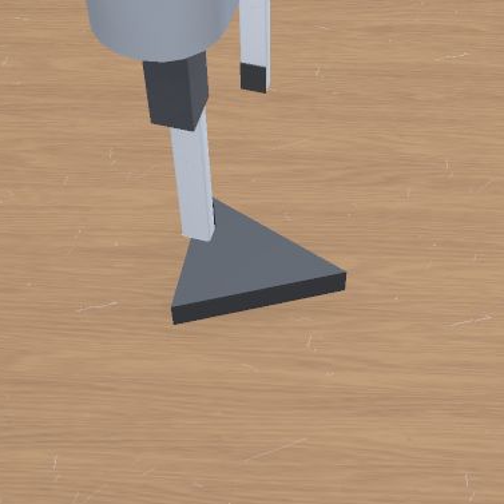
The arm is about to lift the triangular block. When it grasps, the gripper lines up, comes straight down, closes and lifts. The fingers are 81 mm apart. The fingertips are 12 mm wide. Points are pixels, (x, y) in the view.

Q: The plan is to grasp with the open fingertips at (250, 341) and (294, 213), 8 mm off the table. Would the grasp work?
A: Yes
